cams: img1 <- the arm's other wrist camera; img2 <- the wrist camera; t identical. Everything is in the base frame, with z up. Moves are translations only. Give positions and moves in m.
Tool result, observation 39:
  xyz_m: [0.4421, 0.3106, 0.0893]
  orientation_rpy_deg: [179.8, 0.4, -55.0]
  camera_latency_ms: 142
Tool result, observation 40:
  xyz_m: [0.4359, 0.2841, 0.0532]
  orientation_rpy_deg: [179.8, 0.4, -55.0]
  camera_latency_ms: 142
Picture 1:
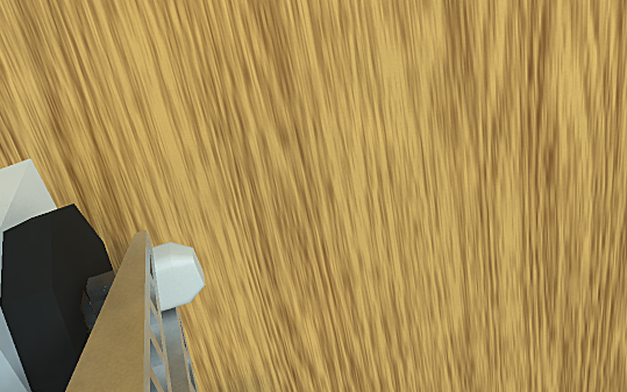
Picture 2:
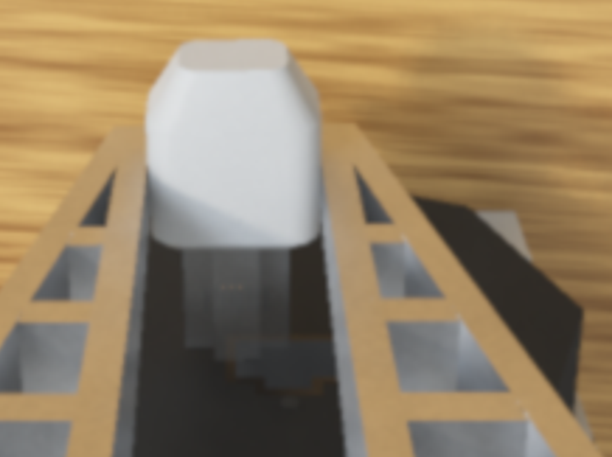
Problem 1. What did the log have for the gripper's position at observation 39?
[0.4421, 0.3106, 0.0893]
